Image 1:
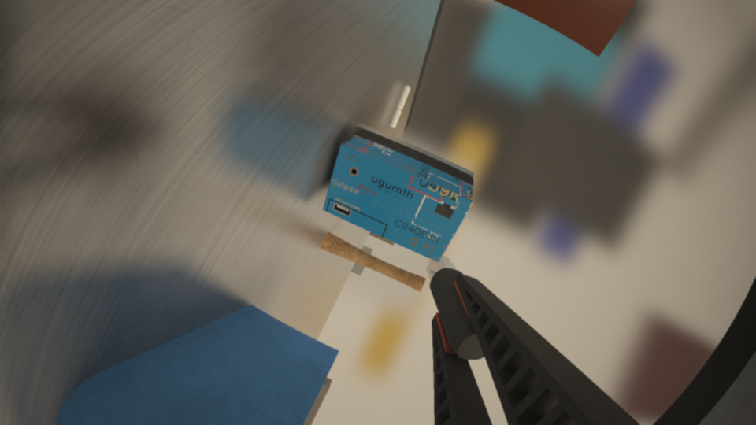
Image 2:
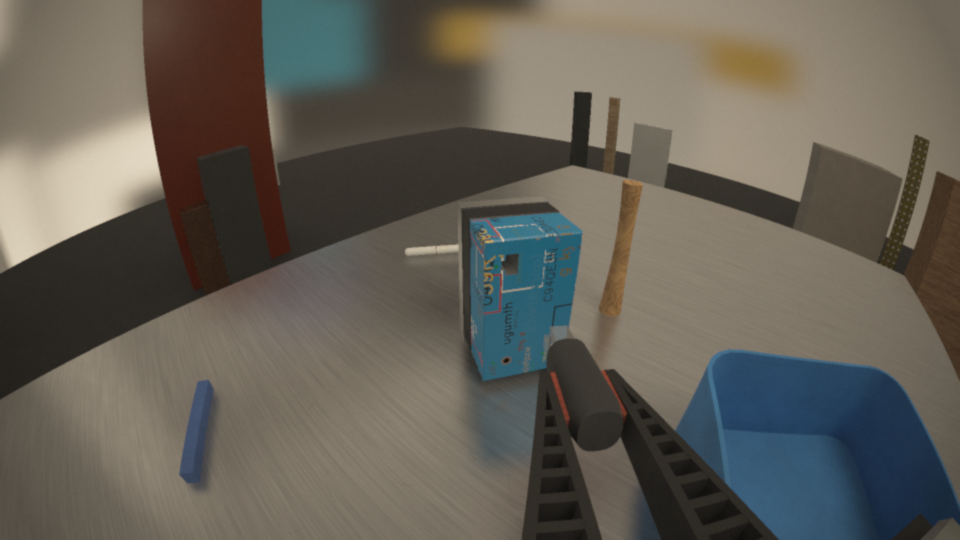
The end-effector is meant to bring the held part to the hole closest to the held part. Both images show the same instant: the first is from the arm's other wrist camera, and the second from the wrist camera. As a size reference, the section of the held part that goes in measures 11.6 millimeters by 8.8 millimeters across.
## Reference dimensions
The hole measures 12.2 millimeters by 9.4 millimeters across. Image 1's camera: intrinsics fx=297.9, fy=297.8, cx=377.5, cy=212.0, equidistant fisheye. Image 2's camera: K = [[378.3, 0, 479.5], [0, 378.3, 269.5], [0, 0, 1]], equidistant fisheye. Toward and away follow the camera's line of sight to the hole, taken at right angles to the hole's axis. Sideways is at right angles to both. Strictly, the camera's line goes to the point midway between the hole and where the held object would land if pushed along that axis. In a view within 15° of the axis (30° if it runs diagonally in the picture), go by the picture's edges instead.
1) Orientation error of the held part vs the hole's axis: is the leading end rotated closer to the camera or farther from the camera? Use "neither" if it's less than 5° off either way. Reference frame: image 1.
Farther

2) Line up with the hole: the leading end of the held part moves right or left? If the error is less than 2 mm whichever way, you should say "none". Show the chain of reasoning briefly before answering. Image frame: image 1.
Leading end at (439, 265), hole at (444, 211)
Gap along the axis ≈ 64.9 mm
Pushed straight in, it lands at (449, 207)
Its miss has a component of 4.2 px right
Scale that way ≈ 1.48 px/mm
Offset = 4.2 / 1.48 = 2.8 mm
Final answer: Left

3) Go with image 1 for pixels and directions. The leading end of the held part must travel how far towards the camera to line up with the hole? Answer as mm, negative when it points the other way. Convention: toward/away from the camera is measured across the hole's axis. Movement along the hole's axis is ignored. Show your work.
Image 1: leading end at (439, 265), hole at (444, 211)
Image 2: leading end at (557, 339), hole at (511, 264)
Let g be the gap along the axis, d the offset away from image 1's camera, and s the offset to the right in image 1
s ≈ 2.8 mm
In image 1 it looks 25.9 mm out along the axis: 0.45 g + 0.89 d - 0.01 s = 25.9
In image 2 it looks -2.5 mm across the axis (right is positive): 0.95 d + 0.3 s = -2.5
Solving: g = 64.6 mm, d = -3.5 mm
Final answer: -3.5

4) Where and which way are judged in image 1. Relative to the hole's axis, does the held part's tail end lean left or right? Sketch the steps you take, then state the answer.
Leading end at (439, 265)
50 mm back along its center line: (471, 335)
If it were straight, that would be at (422, 348)
The difference has a component of 44.1 px right
At about 2.85 px/mm, that's 44.1 / 2.85 = 15.5 mm
Its tail end leans asin(15.5 / 50) = 18° that way, so its leading end points left
Final answer: Right
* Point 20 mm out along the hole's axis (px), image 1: (441, 225)
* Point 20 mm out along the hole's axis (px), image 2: (525, 283)
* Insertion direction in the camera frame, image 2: [-0.26, -0.47, 0.85]
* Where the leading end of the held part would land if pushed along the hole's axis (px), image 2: (504, 262)
